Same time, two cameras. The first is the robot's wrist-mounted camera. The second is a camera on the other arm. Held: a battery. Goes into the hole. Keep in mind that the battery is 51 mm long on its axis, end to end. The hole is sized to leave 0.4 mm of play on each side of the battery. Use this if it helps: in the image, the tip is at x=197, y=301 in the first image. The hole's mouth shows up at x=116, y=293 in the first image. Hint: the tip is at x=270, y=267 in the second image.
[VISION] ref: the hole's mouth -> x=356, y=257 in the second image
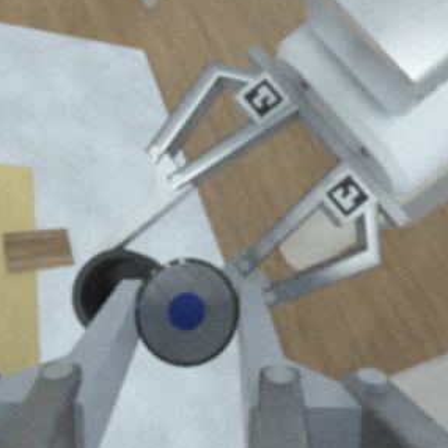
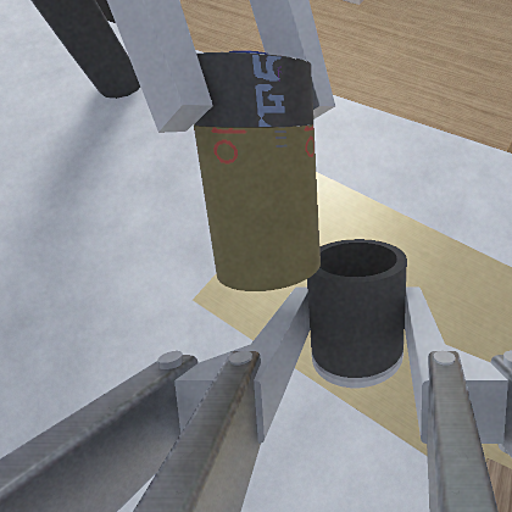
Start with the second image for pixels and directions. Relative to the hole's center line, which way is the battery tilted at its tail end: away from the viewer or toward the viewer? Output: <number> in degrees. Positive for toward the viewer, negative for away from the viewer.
0
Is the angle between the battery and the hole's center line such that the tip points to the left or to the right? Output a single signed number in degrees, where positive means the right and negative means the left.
0
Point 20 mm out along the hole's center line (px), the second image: x=356, y=199
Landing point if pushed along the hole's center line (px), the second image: x=273, y=292
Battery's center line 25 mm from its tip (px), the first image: x=192, y=305
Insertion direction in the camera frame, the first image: [-0.01, 0.24, 0.97]
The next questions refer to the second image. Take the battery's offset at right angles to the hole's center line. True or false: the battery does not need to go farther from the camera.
False
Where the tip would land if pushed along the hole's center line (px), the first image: x=198, y=301
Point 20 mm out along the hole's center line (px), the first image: x=102, y=294
